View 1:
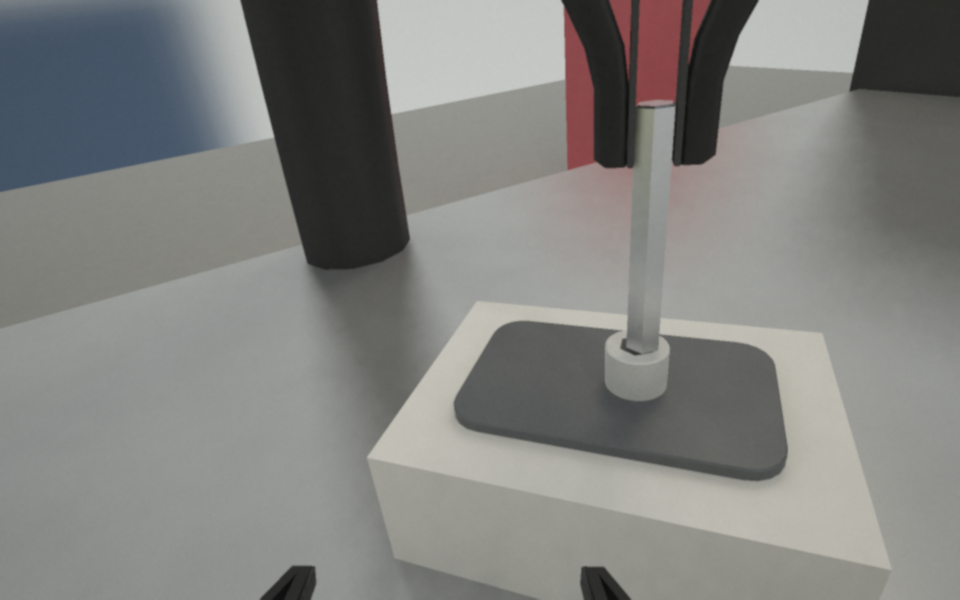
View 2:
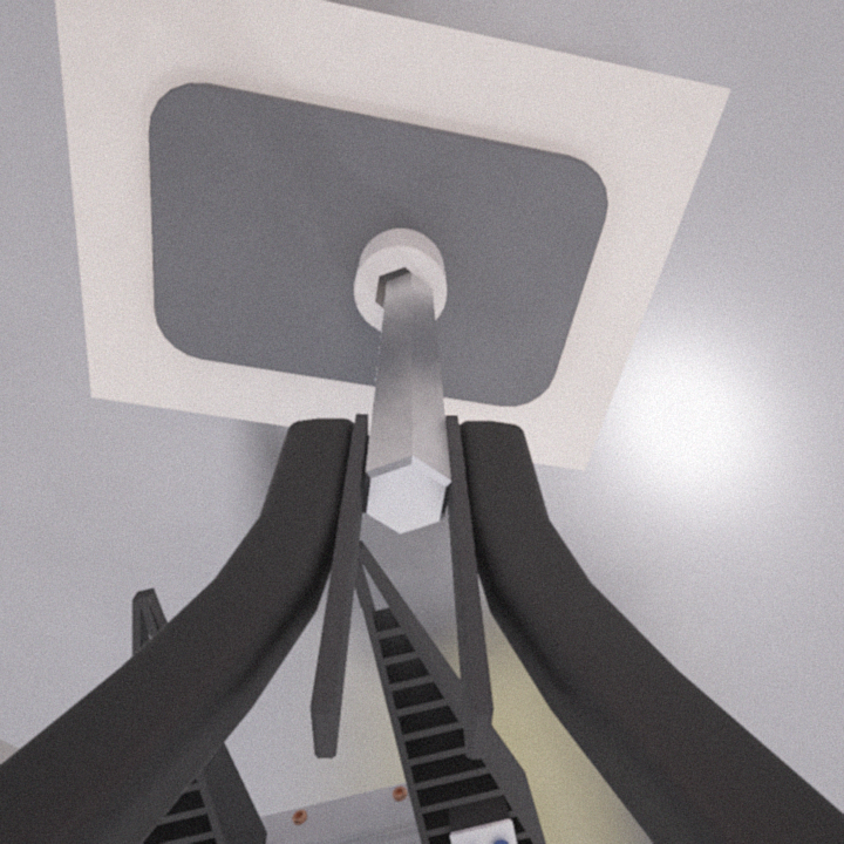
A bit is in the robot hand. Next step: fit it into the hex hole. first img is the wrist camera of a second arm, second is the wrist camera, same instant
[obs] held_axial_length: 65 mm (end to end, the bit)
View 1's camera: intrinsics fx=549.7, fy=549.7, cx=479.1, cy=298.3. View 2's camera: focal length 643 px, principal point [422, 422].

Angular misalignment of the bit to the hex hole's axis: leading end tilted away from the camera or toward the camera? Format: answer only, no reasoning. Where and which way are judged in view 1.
toward
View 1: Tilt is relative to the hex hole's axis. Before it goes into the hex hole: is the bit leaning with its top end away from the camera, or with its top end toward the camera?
away
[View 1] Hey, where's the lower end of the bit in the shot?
[642, 345]
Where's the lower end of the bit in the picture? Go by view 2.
[408, 296]
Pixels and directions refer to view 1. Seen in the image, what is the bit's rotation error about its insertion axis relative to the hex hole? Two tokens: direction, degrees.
anticlockwise 2
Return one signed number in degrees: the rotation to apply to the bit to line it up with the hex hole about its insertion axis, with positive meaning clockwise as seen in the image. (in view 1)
2
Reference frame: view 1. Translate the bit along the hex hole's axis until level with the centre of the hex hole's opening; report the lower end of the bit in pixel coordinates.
[642, 346]
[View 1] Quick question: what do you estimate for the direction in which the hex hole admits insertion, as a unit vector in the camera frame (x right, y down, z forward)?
[0.10, 0.87, 0.49]
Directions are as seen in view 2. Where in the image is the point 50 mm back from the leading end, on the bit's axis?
[406, 426]
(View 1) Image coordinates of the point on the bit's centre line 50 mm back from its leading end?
[652, 169]
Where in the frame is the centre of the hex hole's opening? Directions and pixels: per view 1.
[637, 345]
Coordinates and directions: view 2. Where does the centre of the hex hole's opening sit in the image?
[400, 293]
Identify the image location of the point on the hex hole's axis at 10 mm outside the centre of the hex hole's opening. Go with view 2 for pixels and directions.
[399, 312]
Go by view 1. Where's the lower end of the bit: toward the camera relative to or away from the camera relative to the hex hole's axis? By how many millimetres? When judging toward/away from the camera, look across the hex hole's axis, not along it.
toward, 0.4 mm
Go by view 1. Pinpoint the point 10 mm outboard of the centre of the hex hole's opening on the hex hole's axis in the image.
[638, 315]
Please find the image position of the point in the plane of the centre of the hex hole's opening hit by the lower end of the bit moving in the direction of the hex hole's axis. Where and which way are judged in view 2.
[408, 296]
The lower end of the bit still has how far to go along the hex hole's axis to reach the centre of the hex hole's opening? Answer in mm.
0.3 mm
